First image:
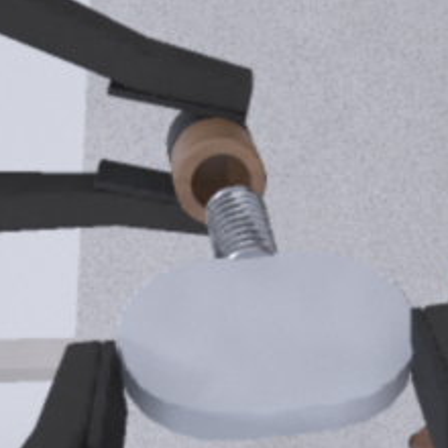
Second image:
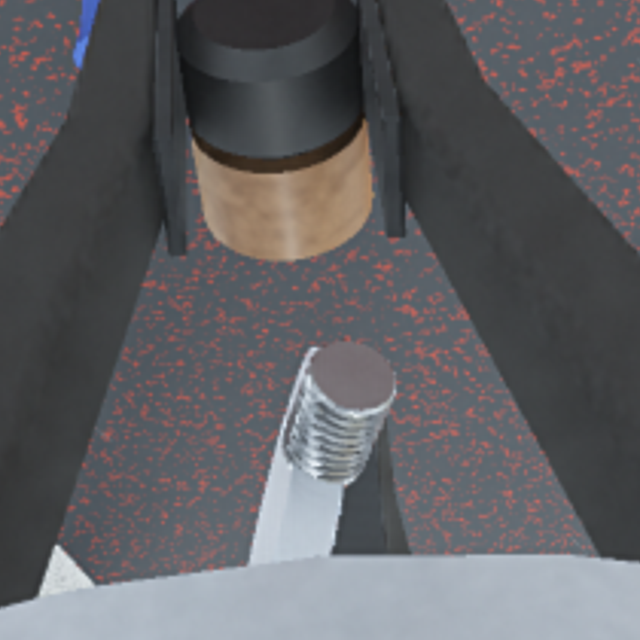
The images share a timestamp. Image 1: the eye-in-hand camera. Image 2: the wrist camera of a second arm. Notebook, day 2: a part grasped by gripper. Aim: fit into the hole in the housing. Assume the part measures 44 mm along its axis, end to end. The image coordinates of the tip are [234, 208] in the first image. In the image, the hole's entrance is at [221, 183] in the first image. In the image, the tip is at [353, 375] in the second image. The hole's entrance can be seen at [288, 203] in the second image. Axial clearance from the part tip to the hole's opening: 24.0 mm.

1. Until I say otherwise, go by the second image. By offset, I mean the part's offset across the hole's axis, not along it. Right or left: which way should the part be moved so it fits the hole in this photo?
left
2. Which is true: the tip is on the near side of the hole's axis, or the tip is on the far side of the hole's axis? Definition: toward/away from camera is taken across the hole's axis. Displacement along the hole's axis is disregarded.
near side
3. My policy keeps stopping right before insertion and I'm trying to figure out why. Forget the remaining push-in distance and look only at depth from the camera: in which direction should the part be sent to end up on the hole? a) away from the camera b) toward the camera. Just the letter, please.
a
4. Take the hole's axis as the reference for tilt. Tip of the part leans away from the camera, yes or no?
No
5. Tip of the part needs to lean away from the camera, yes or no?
Yes
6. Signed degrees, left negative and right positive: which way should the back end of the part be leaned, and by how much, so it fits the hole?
+17°
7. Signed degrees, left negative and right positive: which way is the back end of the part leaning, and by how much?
-17°
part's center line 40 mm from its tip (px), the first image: [281, 398]
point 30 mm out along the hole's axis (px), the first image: [243, 252]
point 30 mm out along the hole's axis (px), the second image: [313, 404]
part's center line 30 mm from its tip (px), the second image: [293, 523]
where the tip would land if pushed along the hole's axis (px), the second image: [337, 210]
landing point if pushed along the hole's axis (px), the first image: [217, 157]
